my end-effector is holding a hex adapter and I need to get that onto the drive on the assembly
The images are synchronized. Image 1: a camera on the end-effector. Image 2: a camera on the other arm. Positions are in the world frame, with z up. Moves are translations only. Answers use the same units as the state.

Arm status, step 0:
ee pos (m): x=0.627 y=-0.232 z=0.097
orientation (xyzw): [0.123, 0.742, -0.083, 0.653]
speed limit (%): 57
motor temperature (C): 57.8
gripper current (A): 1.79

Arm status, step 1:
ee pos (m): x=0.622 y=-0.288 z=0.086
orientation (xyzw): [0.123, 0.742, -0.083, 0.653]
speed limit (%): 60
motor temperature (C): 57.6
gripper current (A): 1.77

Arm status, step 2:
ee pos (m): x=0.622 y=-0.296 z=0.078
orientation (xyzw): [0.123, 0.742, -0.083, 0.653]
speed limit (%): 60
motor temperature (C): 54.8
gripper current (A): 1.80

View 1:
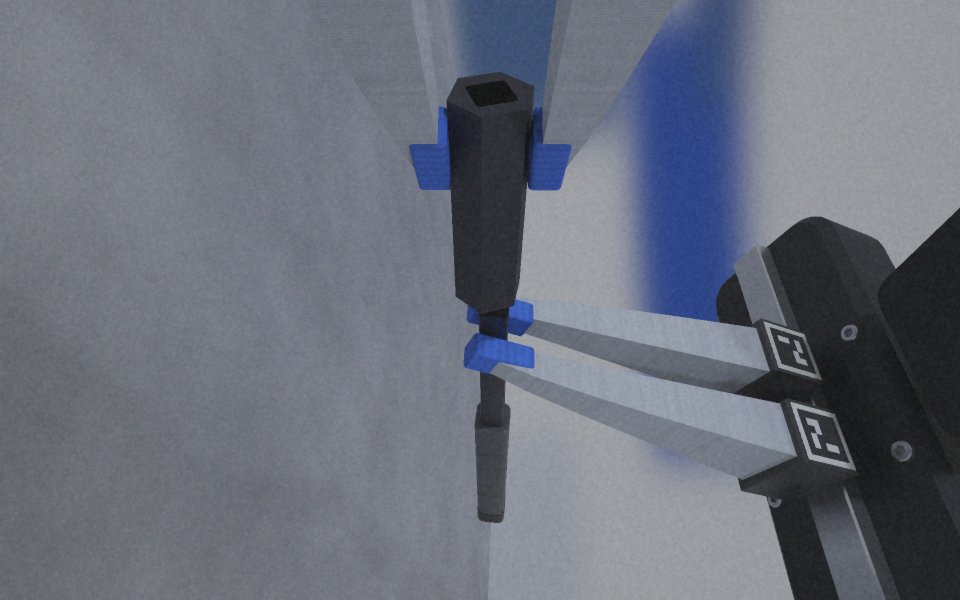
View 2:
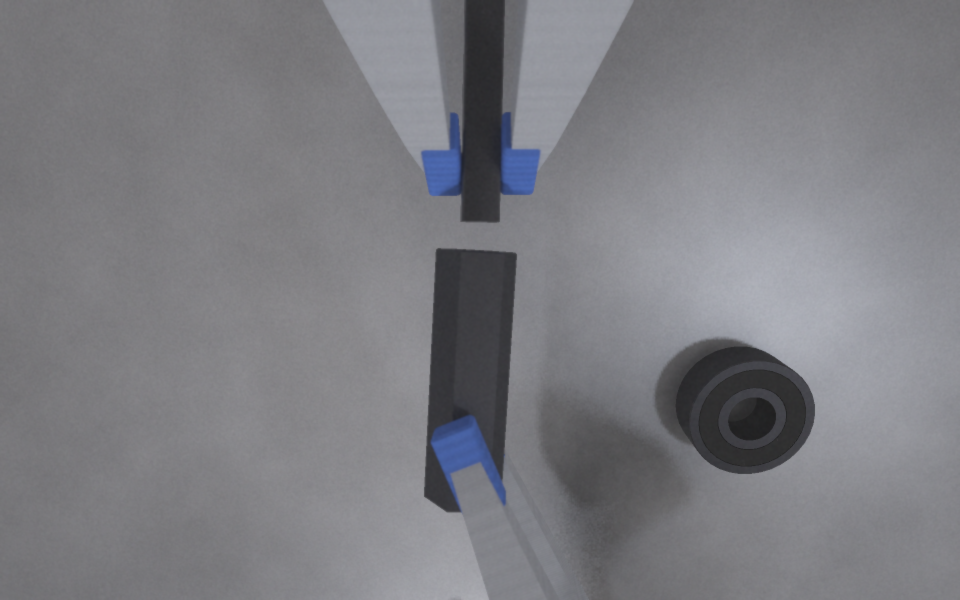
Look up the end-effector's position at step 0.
x=0.627 y=-0.232 z=0.097
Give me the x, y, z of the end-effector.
x=0.622 y=-0.296 z=0.078
